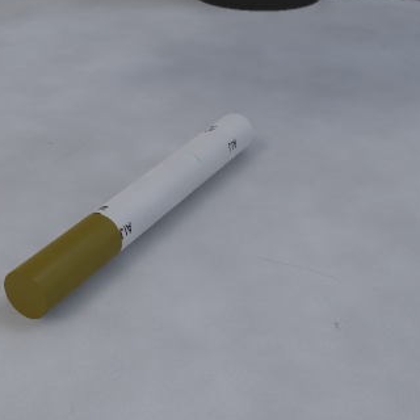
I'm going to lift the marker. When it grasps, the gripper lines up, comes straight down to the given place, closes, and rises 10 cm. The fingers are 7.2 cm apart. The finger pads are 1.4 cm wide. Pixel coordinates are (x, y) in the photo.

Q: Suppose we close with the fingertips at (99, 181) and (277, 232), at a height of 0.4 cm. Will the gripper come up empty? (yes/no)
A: no
